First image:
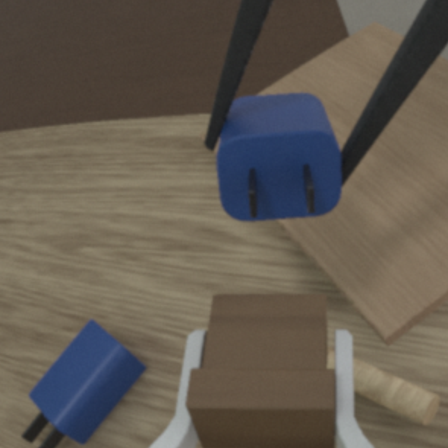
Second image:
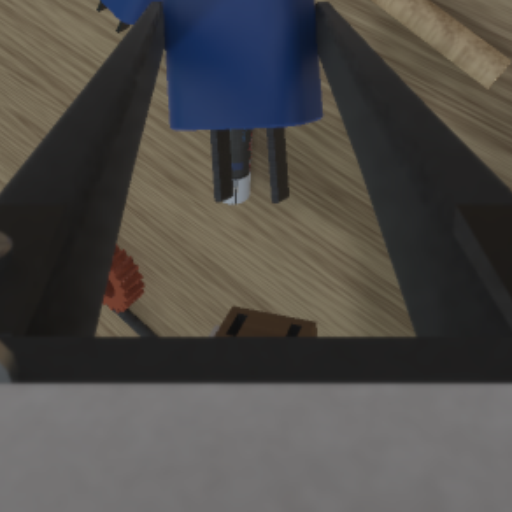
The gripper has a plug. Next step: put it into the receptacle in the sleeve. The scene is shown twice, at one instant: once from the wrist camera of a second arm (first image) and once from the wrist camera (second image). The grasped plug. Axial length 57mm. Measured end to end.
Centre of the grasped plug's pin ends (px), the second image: (252, 200)
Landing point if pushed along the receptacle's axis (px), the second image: (264, 328)
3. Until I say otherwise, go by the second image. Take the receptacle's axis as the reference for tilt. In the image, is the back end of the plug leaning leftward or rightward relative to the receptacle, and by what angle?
Rightward, 2°
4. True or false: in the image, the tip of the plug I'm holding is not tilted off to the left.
False
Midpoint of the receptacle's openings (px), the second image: (263, 330)
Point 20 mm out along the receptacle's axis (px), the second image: (255, 249)
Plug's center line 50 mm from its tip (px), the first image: (276, 136)
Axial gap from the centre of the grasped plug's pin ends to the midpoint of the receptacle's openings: 31.1 mm
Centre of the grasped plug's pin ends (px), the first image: (281, 202)
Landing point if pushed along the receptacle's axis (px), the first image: (272, 316)
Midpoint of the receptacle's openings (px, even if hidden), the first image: (272, 314)
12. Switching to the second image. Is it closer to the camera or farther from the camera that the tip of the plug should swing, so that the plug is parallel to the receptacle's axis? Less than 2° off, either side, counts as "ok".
Farther
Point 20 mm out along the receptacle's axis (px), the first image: (278, 237)
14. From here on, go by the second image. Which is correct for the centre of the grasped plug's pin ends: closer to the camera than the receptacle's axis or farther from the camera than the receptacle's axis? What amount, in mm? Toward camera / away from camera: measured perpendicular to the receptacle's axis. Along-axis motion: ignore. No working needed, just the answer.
Farther, 0.5 mm
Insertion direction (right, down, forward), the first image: [0.00, 0.80, -0.60]
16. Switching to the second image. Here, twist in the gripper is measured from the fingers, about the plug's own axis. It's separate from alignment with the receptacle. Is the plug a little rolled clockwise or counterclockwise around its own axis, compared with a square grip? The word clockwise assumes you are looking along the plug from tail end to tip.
Clockwise
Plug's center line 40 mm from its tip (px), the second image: (239, 8)
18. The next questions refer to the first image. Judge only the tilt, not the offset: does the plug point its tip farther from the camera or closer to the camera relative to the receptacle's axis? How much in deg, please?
Closer, 19°
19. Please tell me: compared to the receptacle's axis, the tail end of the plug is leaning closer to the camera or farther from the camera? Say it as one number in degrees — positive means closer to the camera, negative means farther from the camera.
-19
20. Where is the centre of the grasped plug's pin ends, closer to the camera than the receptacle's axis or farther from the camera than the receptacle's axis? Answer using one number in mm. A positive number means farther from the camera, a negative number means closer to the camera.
0.6
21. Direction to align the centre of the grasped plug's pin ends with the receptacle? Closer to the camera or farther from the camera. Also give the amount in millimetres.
Closer, 0.6 mm
